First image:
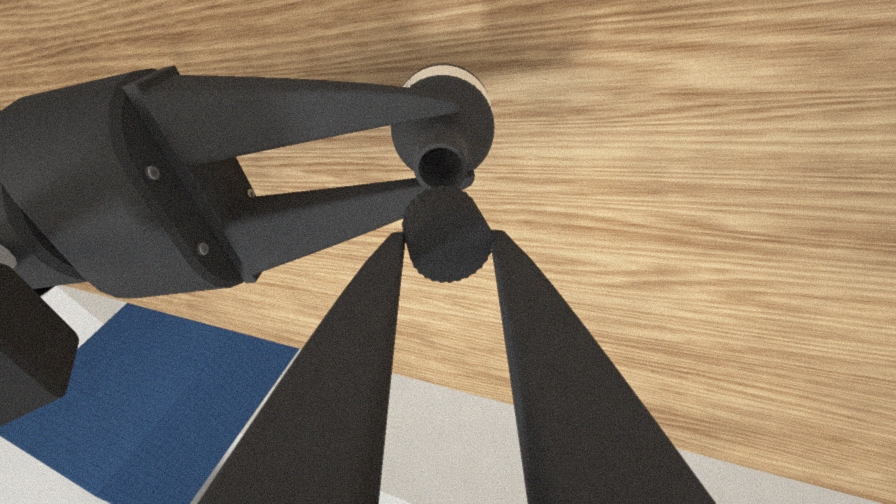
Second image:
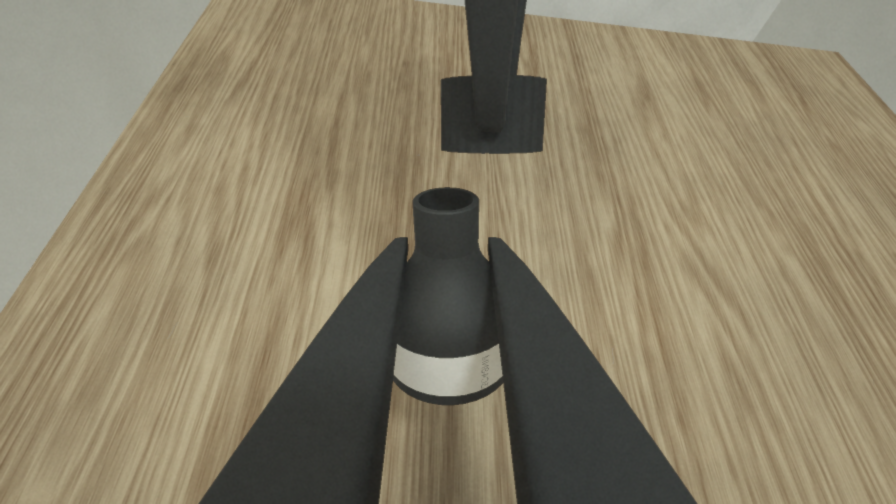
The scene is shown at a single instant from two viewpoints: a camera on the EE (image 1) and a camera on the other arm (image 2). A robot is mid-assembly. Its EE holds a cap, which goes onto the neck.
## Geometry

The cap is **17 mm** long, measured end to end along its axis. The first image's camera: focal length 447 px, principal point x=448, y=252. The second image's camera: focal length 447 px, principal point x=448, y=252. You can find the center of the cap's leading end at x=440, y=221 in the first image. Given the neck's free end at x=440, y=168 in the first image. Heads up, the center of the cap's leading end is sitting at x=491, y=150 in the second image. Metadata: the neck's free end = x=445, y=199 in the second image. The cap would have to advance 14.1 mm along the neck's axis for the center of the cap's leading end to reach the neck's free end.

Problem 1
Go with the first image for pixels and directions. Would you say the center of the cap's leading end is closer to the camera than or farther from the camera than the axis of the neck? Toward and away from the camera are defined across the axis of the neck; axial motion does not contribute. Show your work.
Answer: The first image: leading end at x=440, y=221, neck at x=440, y=168
The second image: leading end at x=491, y=150, neck at x=445, y=199
Let g be the gap along the axis, d the offset away from the first image's camera, and s the offset to the right in the first image
s ≈ 0.9 mm
In the first image it looks 16.8 mm out along the axis: 0.42 g + 0.91 d - 0.01 s = 16.8
In the second image it looks 12.0 mm out along the axis: 0.92 g - 0.11 d + 0.38 s = 12.0
Solving: g = 14.1 mm, d = 12.0 mm
So: Farther
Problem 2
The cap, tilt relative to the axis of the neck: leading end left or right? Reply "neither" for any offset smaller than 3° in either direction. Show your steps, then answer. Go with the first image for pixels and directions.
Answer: Leading end at x=440, y=221
10 mm back along its center line: x=447, y=236
If it were straight, that would be at x=439, y=238
The difference has a component of 7.5 px right
At about 3.25 px/mm, that's 7.5 / 3.25 = 2.3 mm
Its rear end leans asin(2.3 / 10) = 13° that way, so its leading end points left
So: Left
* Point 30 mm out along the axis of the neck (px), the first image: x=437, y=214
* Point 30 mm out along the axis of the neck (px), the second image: x=443, y=83
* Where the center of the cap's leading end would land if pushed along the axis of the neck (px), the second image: x=489, y=201
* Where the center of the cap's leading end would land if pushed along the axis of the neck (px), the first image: x=441, y=200
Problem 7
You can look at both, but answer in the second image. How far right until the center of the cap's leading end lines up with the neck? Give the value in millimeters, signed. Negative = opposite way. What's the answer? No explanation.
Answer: -11.8
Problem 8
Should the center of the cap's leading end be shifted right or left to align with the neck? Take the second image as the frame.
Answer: Left
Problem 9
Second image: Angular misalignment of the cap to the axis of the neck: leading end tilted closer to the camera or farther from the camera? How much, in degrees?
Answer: 14° closer
